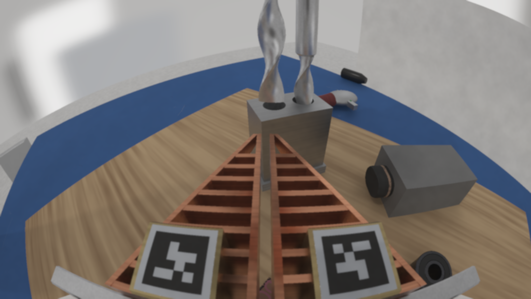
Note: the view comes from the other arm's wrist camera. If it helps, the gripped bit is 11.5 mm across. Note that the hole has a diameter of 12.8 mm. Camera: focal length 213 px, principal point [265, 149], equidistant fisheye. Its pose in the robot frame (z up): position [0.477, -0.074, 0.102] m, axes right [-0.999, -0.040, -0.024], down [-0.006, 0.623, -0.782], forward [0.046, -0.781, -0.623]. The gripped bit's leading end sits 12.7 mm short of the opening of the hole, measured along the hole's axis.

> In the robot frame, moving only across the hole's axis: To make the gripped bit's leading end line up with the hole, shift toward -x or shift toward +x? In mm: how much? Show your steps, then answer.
Move to the right ≈ 1.3 mm, along [-1.00, -0.01, 0.00]
Move away from the viewer ≈ 21.3 mm, along [0.01, -1.00, 0.00]
x: 1.3 × -1.0 + 21.3 × 0.01 = -1.1 mm
Final answer: 1.1 mm -x

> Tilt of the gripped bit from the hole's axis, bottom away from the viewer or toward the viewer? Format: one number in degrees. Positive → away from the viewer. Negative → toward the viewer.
-8

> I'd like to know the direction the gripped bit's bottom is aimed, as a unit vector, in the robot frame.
[0.01, 0.13, -0.99]

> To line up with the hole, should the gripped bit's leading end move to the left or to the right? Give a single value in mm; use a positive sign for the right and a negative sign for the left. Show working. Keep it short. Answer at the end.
Bottom at [271, 100], hole at [274, 104]
Gap along the axis ≈ 12.7 mm
Pushed straight in, it lands at [271, 125]
Its miss has a component of 2.6 px to the left
Scale that way ≈ 1.96 px/mm
Offset = 2.6 / 1.96 = 1.3 mm
Final answer: 1.3

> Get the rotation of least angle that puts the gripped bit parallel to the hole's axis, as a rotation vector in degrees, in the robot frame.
[-8, 1, 0]

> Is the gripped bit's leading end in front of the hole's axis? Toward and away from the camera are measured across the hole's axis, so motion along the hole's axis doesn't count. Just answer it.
Yes

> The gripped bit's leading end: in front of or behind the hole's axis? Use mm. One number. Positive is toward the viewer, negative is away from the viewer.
21.3

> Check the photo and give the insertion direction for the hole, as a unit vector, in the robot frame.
[0.00, 0.00, -1.00]
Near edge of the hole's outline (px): [274, 110]
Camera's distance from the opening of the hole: 11.8 cm
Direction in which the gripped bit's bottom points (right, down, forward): [0.01, 0.86, 0.51]
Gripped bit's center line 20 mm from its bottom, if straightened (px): [270, 56]
